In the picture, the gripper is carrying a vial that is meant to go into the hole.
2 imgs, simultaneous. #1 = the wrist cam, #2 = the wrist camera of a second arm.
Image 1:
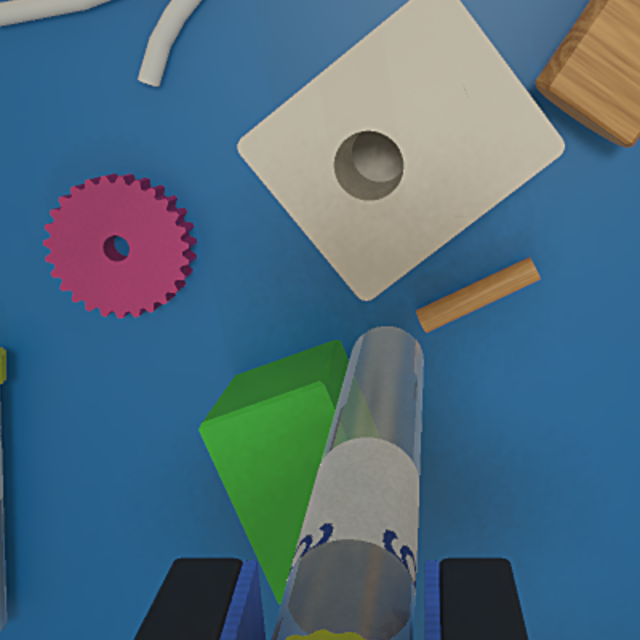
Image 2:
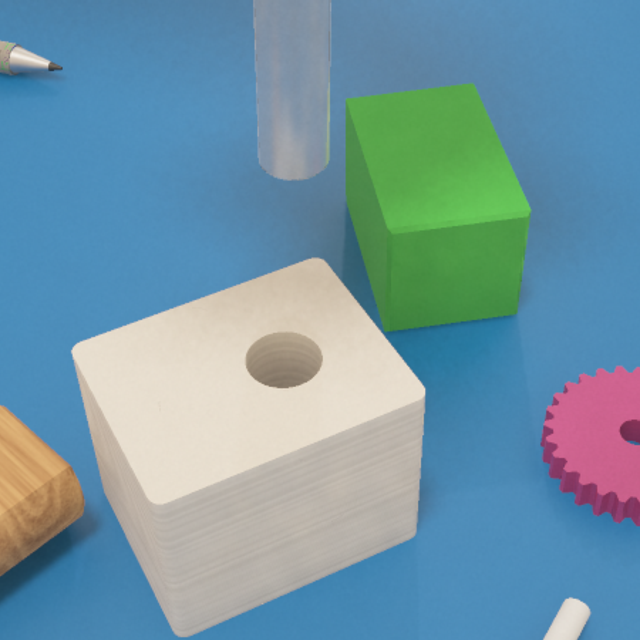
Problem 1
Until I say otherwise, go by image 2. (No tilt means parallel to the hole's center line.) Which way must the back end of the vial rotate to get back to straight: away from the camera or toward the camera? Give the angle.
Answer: Toward the camera, 3°
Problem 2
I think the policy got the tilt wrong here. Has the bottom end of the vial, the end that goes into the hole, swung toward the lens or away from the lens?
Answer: toward
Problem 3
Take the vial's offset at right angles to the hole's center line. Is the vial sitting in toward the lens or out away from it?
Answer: out
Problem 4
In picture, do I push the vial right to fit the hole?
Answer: No
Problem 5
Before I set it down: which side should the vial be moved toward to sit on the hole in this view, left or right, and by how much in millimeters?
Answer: Left, 5 millimeters
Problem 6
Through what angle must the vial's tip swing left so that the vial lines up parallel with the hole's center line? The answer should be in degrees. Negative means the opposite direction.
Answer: -1
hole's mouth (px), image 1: (368, 166)
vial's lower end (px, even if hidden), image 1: (387, 358)
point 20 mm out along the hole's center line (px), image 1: (362, 173)
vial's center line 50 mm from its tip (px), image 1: (368, 480)
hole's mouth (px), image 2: (283, 359)
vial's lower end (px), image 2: (293, 162)
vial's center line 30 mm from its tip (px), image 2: (292, 50)
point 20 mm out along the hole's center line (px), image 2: (280, 296)
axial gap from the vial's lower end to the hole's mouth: 23 mm
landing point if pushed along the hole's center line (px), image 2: (296, 235)
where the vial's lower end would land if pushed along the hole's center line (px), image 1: (392, 328)
